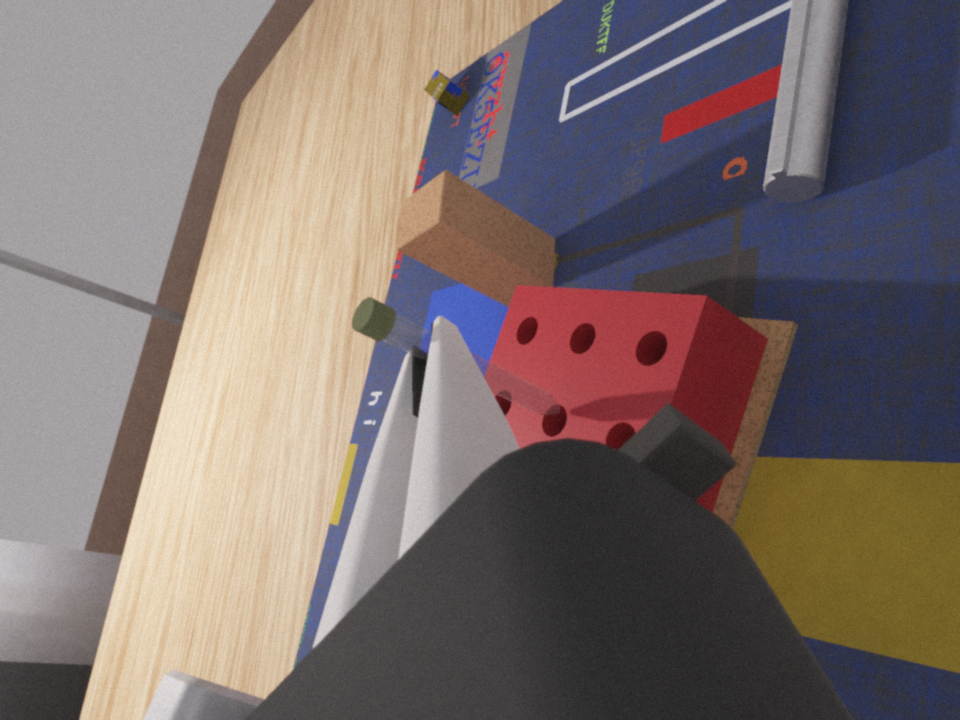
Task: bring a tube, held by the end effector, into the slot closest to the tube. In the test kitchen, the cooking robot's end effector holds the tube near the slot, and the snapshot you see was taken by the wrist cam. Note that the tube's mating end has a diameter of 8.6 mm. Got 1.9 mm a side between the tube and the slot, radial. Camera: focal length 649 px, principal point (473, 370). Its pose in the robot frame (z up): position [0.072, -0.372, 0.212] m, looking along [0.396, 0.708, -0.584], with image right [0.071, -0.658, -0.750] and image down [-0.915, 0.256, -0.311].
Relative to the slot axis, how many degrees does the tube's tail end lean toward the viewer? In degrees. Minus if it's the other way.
+1
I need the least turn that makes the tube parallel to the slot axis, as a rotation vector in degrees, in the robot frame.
[-2, -2, 0]
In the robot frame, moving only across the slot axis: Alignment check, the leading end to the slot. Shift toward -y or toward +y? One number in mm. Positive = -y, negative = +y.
-4.0
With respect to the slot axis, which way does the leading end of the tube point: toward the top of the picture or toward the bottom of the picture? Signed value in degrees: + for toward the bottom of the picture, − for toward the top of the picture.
+3
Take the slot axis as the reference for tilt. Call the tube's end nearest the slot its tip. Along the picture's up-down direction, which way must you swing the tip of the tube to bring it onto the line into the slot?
Upward
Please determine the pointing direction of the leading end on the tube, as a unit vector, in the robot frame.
[-0.04, 0.04, -1.00]
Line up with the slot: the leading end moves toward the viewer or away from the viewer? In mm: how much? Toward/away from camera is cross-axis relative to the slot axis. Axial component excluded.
2.5 mm away
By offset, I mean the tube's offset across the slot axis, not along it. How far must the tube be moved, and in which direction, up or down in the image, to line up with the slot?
3.9 mm down
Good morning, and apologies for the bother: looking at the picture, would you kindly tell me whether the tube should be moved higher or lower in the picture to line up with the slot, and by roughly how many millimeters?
Lower, by 3.9 mm
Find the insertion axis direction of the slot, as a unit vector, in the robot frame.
[0.00, 0.00, -1.00]
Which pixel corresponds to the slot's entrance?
(554, 420)
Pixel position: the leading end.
(557, 410)
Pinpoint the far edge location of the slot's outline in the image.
(543, 416)
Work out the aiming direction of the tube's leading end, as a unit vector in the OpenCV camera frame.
[0.72, 0.35, 0.60]
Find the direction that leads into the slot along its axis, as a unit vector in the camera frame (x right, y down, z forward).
[0.75, 0.31, 0.58]
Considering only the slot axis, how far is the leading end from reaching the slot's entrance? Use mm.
2.5 mm
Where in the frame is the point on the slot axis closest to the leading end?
(549, 418)
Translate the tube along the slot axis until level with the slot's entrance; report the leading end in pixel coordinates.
(562, 412)
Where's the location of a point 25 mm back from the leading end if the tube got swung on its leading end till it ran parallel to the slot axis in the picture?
(508, 390)
